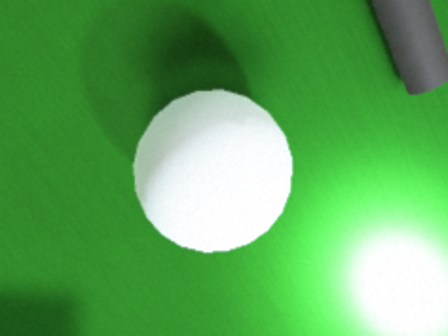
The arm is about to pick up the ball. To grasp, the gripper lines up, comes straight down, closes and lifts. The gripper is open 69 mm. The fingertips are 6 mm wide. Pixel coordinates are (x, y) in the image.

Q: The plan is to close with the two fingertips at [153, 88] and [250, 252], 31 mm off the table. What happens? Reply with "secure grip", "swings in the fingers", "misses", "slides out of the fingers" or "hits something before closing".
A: secure grip
